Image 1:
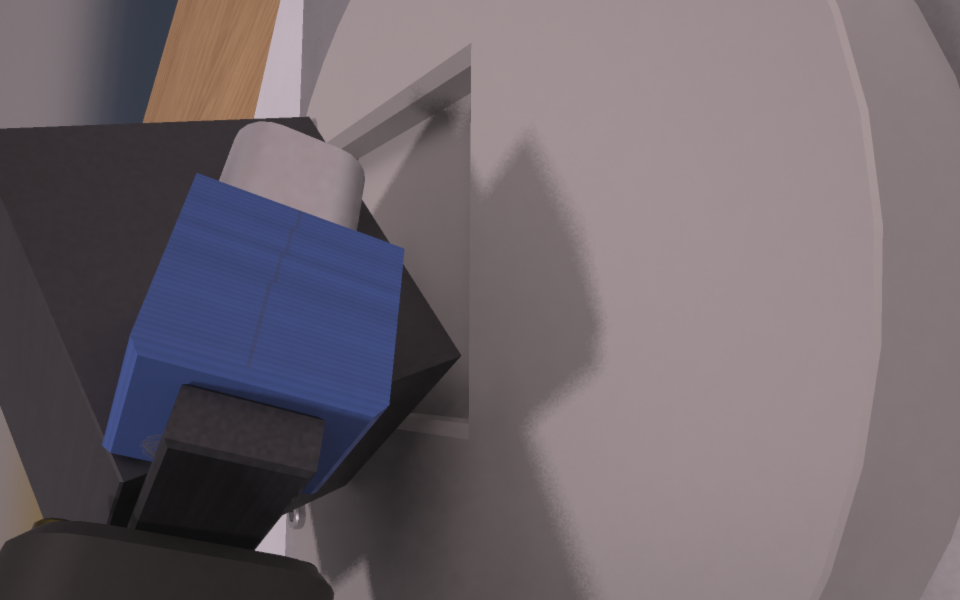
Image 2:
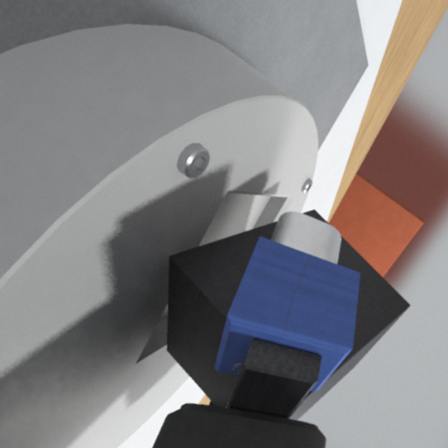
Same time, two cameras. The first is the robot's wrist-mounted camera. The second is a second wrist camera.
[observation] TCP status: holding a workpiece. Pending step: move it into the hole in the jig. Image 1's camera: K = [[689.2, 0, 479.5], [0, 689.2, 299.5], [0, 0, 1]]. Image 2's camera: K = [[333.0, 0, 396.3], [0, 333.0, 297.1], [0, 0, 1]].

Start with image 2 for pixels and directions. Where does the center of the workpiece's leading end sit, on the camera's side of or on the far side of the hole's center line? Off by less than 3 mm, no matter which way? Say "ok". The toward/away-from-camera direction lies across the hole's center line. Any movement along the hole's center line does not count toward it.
Camera's side

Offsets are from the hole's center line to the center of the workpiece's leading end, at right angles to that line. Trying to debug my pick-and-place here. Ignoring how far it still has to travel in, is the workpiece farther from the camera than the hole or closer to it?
Closer

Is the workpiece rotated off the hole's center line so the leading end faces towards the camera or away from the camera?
Away

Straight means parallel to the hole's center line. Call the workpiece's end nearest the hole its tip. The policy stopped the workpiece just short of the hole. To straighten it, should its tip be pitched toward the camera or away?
Its tip should be pitched toward the camera.

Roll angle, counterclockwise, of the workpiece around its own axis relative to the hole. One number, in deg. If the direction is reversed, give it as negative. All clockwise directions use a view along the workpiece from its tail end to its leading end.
+30

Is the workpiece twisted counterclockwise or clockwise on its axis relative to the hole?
Counterclockwise

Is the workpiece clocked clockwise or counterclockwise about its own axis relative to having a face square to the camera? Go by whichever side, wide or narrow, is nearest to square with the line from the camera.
Clockwise
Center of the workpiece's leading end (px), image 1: (330, 314)
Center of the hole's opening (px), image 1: (379, 260)
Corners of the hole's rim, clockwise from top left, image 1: (324, 152), (464, 59), (461, 424), (317, 407)
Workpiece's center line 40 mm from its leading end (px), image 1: (88, 379)
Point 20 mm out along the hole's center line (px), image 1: (272, 249)
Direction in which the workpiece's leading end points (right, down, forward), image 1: [0.70, -0.21, 0.68]
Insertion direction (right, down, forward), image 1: [0.82, 0.06, 0.57]
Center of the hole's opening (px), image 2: (230, 264)
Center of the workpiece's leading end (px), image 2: (241, 278)
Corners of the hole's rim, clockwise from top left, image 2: (228, 196), (291, 200), (231, 303), (143, 356)
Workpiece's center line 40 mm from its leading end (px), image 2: (321, 363)
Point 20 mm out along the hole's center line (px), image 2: (277, 294)
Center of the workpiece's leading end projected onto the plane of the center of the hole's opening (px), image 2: (218, 264)
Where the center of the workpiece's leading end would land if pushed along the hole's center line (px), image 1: (372, 316)
